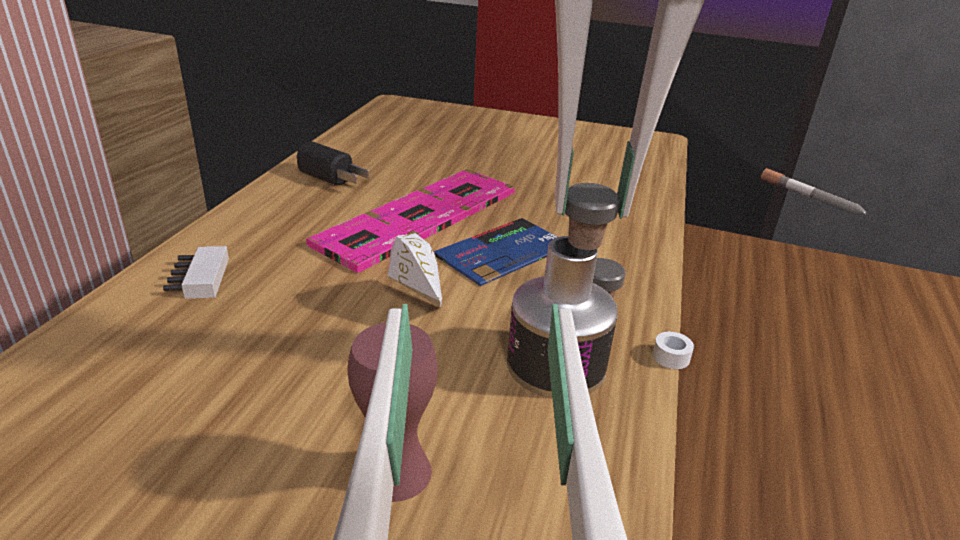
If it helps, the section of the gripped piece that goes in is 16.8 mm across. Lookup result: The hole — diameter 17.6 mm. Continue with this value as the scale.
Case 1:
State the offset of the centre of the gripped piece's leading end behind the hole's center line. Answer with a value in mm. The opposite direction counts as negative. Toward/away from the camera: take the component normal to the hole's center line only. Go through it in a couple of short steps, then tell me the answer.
Bottom at (584, 240), hole at (572, 247)
Gap along the axis ≈ 2.0 mm
Pushed straight in, it lands at (584, 244)
Its miss has a component of 4.2 px away from the viewer
Scale that way ≈ 1.09 px/mm
Offset = 4.2 / 1.09 = 3.9 mm
=> +3.9
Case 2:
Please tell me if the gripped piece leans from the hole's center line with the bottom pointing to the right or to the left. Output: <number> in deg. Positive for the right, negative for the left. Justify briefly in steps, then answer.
Bottom at (584, 240)
20 mm back along its center line: (591, 201)
If it were straight, that would be at (591, 200)
The difference has a component of 0.4 px to the right
At about 2.37 px/mm, that's 0.4 / 2.37 = 0.2 mm
Its back end leans asin(0.2 / 20) = 1° that way, so its bottom points to the left
=> -1
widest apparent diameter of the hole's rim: 40 px
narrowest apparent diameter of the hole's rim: 19 px
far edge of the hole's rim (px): (574, 238)
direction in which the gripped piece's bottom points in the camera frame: [-0.05, 0.82, 0.57]
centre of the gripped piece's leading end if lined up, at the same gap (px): (573, 243)
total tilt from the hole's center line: 3°
